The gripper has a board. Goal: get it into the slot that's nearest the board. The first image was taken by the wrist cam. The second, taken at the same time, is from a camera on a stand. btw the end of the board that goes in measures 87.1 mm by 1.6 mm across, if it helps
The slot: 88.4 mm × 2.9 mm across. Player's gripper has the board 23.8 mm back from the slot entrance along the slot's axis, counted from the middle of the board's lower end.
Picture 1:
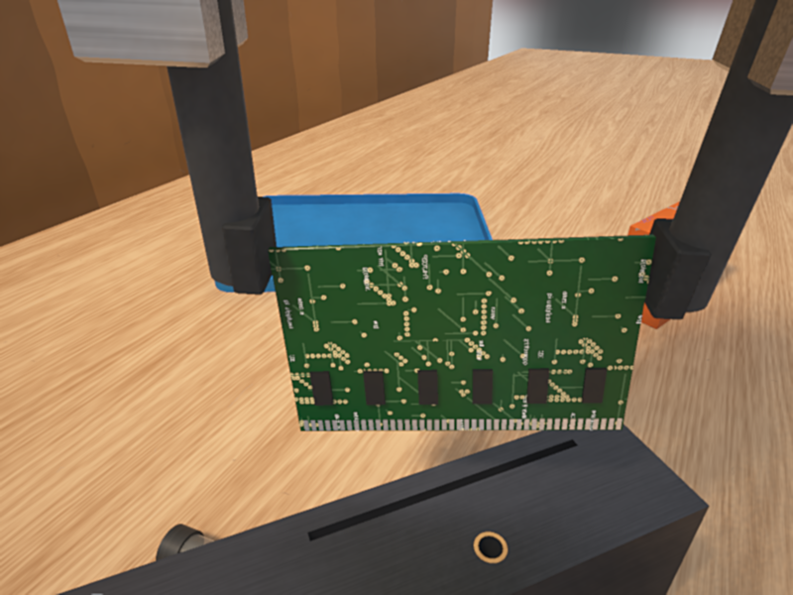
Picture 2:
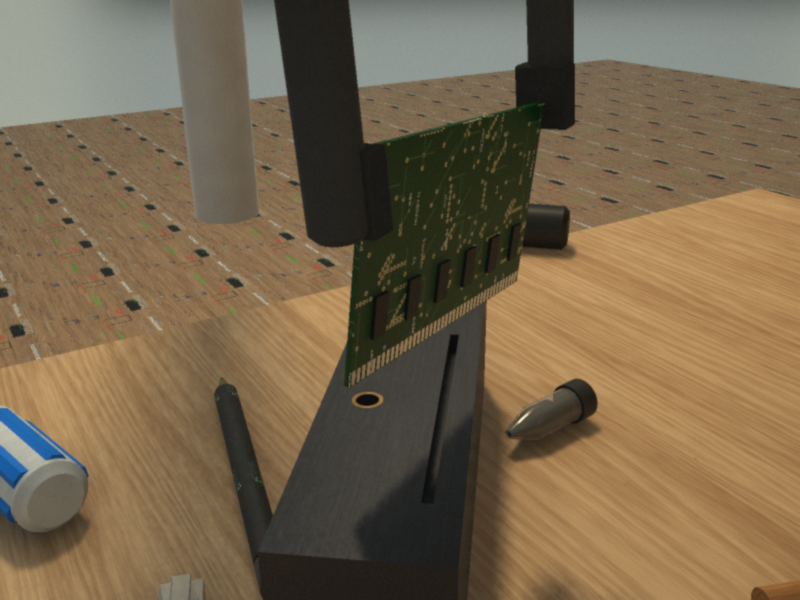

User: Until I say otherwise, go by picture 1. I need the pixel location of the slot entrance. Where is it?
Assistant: [453, 485]

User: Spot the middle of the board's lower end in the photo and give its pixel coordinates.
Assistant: [457, 429]

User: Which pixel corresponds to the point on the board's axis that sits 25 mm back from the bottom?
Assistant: [456, 352]

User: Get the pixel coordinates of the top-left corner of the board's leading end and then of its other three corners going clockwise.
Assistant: [309, 427], [612, 426], [614, 430], [307, 431]

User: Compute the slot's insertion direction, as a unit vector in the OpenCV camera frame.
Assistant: [0.01, 0.85, 0.53]

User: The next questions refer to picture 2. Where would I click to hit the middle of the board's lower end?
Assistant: [443, 326]

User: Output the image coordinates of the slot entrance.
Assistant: [443, 404]

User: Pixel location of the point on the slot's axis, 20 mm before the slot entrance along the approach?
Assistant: [443, 339]

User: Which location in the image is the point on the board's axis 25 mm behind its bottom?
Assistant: [454, 237]

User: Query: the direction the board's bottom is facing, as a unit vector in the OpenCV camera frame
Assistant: [-0.09, 0.91, 0.40]

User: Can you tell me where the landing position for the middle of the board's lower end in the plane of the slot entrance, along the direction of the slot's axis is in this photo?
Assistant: [443, 403]

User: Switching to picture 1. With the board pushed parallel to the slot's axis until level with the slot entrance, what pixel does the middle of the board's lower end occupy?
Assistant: [452, 486]

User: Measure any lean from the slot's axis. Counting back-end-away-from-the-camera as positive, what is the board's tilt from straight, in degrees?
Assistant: 5 degrees

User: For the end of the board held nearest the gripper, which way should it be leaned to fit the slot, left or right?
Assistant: right

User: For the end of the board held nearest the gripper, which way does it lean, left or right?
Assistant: left

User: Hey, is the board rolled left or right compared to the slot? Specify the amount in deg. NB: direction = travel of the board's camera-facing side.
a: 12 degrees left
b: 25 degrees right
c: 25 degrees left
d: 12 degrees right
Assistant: c
